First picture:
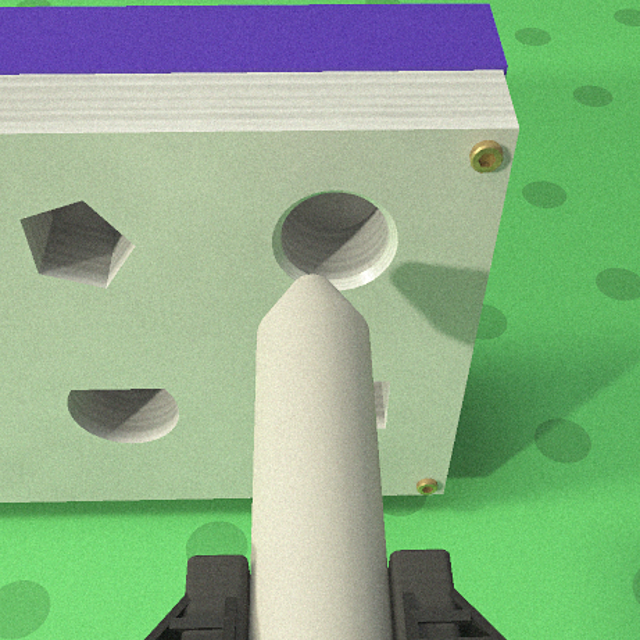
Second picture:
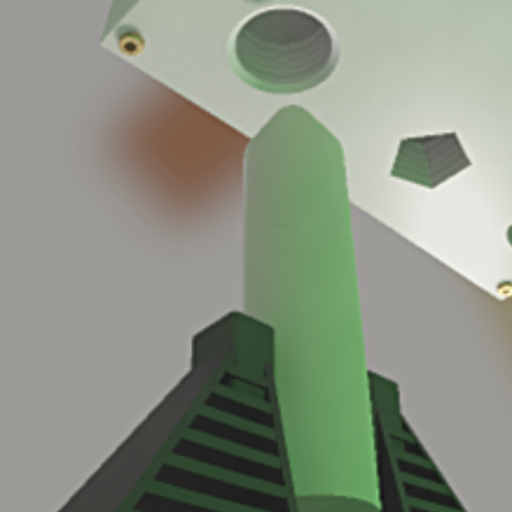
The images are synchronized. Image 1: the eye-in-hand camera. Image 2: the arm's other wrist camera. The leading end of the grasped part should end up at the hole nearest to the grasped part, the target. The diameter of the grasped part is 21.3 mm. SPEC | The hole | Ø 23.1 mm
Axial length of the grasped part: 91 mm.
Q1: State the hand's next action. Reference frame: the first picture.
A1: Shift the grasped part 5.0 mm right and 3.0 mm away from the camera. Then guide it straight in.
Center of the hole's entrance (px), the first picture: (335, 243)
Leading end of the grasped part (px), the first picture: (312, 290)
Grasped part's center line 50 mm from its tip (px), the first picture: (317, 506)
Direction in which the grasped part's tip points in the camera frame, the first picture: [-0.03, -0.82, 0.58]
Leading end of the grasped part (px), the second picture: (292, 118)
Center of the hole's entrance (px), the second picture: (283, 52)
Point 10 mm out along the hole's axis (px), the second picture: (283, 78)
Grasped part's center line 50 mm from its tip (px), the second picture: (300, 303)
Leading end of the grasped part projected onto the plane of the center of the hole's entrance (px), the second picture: (291, 70)
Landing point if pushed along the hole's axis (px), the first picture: (310, 233)
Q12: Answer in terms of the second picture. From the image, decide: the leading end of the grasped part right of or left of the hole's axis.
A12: Right
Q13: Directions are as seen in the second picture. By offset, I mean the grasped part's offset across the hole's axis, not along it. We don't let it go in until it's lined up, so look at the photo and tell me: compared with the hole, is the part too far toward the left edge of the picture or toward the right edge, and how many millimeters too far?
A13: Toward the right edge, 1.8 mm
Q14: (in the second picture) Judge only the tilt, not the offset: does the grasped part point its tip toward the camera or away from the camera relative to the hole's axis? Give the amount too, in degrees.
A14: Away, 1 degree
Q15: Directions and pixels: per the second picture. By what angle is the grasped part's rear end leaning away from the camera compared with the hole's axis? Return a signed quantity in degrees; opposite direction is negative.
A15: -1
